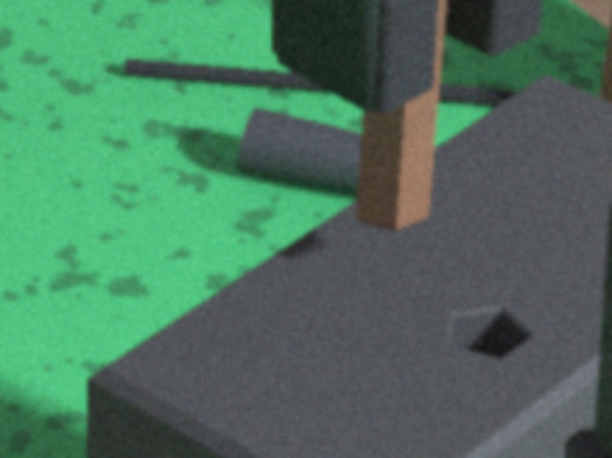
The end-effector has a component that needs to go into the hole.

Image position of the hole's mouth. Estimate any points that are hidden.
(487, 331)

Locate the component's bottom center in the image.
(390, 216)

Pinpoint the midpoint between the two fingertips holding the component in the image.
(405, 43)

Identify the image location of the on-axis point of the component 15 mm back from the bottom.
(397, 109)

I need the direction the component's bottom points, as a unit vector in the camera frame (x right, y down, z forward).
[0.02, 0.79, 0.62]

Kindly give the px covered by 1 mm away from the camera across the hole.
4.6

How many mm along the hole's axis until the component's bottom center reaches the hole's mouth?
9.2 mm

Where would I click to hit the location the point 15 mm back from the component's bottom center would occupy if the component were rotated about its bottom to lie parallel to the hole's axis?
(400, 117)

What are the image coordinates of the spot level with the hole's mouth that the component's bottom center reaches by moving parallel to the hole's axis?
(384, 275)

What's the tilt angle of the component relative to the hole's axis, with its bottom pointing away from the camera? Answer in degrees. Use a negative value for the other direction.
-7

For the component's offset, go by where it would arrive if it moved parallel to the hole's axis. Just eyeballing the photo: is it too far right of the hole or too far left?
It's too far left.

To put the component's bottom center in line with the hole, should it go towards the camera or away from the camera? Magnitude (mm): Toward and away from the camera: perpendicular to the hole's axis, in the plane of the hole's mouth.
Towards, 10.4 mm

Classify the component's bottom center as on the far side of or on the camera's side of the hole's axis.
Far side
